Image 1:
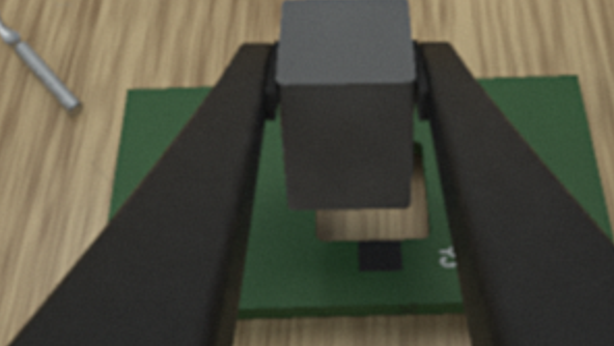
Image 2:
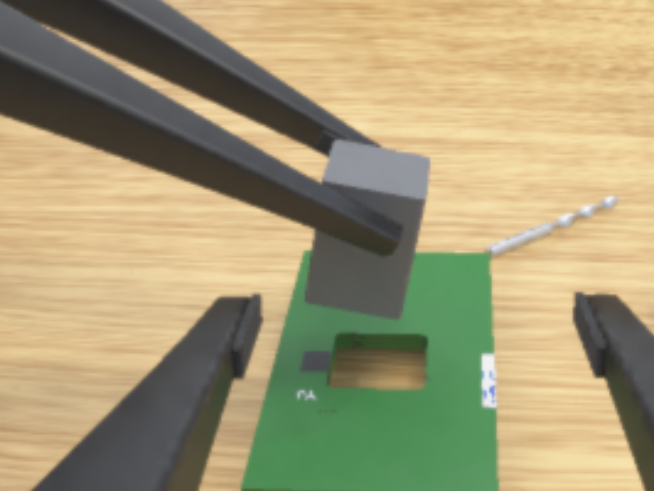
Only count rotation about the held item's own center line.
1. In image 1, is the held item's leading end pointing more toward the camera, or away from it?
away
